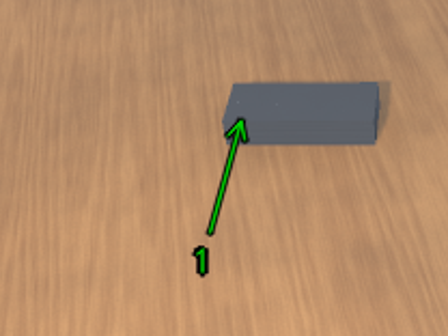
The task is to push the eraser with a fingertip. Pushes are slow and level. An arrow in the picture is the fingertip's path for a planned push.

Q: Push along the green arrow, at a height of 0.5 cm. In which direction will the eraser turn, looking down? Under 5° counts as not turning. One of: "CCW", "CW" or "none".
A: CW
